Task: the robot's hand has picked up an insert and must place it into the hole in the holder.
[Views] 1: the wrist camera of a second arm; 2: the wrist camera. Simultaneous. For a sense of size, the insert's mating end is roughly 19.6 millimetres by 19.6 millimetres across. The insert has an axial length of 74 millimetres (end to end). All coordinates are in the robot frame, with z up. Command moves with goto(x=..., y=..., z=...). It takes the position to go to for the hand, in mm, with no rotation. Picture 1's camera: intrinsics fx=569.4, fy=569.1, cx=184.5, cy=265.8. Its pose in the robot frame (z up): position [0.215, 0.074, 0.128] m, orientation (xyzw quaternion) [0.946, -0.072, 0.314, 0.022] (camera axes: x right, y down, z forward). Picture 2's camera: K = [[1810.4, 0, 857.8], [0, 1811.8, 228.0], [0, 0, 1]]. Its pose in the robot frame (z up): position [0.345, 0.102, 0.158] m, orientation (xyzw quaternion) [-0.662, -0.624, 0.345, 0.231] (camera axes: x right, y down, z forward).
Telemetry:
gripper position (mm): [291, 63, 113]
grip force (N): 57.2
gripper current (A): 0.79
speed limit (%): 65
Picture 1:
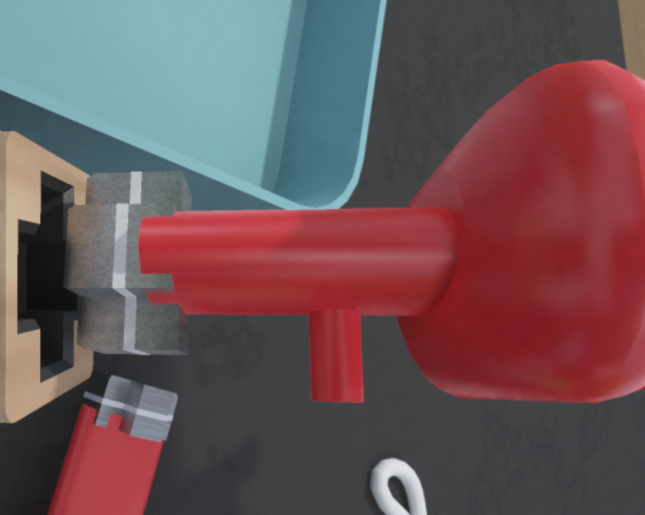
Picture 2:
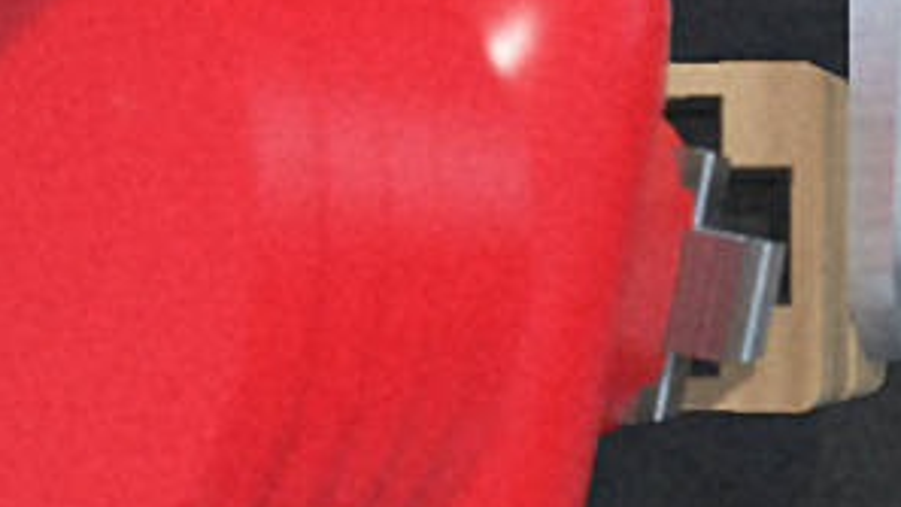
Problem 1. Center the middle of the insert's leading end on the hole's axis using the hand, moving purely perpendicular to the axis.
goto(x=289, y=62, z=115)
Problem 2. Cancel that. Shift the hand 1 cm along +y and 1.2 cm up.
goto(x=291, y=73, z=125)
